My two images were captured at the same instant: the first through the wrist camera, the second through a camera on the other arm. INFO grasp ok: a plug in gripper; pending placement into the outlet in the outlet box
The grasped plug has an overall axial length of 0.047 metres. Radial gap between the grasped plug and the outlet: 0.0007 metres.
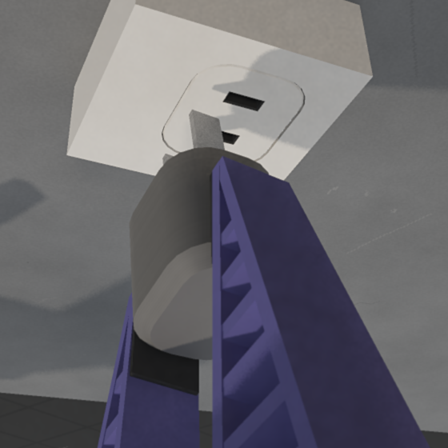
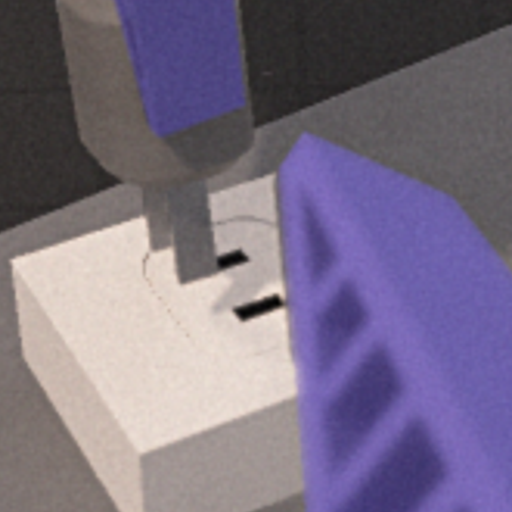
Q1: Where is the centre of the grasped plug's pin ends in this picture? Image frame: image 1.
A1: (190, 137)

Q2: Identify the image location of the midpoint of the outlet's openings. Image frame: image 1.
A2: (231, 119)

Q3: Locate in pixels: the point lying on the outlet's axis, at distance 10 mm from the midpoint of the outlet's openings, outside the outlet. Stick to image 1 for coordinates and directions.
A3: (232, 155)

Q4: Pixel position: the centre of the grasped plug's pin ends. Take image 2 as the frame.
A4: (184, 263)

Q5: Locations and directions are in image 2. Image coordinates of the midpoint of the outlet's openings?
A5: (241, 284)

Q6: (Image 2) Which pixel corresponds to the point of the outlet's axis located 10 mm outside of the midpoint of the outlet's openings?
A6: (240, 235)

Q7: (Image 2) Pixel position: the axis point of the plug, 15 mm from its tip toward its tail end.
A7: (171, 175)

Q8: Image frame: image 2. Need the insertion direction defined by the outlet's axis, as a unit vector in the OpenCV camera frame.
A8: [0.04, 0.75, 0.66]

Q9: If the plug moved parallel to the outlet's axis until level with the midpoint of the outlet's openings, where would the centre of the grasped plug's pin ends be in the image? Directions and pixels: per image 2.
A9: (185, 303)

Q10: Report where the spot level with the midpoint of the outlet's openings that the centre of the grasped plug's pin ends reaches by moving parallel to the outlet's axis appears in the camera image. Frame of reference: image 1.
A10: (190, 108)

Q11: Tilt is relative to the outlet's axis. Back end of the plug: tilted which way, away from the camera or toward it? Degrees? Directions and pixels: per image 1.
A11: Toward the camera, 12°

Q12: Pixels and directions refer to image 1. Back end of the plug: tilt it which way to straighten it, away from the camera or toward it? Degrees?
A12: Away from the camera, 12°

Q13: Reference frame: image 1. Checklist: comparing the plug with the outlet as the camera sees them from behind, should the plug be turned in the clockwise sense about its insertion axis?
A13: No

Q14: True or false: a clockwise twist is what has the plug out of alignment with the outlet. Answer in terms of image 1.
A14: True

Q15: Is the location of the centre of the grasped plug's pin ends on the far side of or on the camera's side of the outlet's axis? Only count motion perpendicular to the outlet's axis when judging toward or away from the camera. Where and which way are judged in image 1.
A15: Camera's side

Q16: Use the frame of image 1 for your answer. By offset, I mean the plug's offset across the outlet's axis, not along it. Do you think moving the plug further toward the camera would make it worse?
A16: Yes

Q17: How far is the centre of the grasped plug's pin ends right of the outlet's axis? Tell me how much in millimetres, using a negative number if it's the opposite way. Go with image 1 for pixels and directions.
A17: -9.0

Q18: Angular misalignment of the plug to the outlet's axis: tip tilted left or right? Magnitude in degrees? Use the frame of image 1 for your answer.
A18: Left, 5 deg

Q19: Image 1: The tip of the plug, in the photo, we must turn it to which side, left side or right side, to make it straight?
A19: right

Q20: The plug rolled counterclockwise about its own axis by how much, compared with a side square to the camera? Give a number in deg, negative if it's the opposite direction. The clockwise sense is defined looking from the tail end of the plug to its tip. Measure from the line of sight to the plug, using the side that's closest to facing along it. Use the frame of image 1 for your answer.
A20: -33

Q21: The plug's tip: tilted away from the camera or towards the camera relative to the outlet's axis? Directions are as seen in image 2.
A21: Towards

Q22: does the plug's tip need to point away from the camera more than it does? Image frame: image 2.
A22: yes
